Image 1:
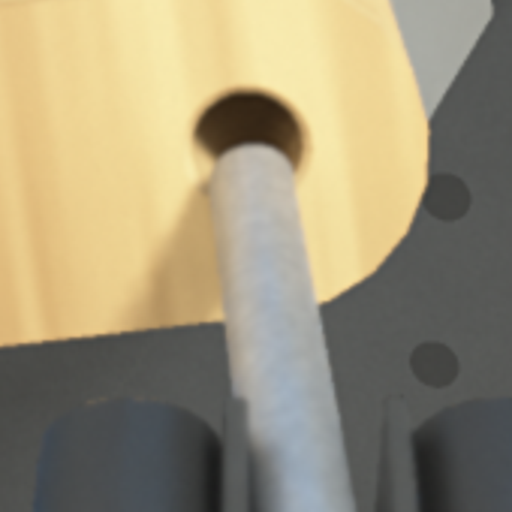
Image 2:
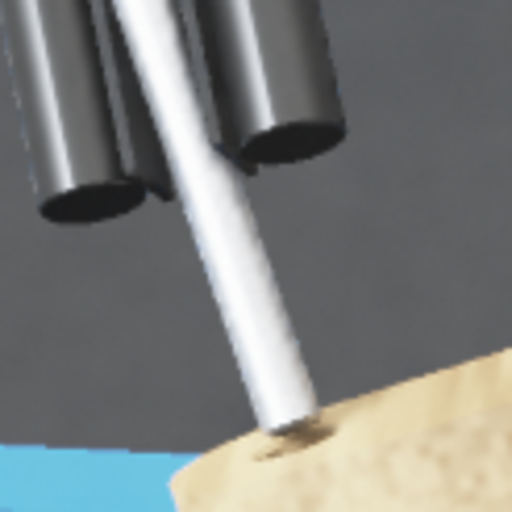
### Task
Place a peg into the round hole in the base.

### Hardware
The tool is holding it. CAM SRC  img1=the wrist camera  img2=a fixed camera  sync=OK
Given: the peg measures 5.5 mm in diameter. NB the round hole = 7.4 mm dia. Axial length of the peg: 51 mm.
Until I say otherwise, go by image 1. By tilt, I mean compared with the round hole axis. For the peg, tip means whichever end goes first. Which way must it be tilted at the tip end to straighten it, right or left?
right
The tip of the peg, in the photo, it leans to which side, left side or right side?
left
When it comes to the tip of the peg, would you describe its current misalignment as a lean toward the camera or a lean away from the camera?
Toward
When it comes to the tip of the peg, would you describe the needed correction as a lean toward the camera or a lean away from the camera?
Away
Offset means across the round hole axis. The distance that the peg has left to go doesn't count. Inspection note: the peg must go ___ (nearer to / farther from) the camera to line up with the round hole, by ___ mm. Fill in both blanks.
Nearer to, 1.6 mm
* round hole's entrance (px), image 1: x=247, y=148
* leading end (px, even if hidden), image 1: x=250, y=175
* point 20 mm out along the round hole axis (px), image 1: x=248, y=269
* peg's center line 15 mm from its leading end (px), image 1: x=274, y=335
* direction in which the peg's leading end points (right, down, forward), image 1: [-0.09, -0.44, 0.89]
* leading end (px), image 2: x=294, y=429
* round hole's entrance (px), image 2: x=296, y=442
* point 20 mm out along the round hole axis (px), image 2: x=222, y=225
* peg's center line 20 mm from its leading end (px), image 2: x=219, y=215
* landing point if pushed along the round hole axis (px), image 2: x=297, y=438
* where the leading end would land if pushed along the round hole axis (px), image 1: x=250, y=171
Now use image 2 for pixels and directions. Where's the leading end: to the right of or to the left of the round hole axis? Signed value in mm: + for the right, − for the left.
0.2
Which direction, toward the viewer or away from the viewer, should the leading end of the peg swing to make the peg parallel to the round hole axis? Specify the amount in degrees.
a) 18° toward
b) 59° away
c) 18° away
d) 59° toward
c
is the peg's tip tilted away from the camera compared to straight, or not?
no
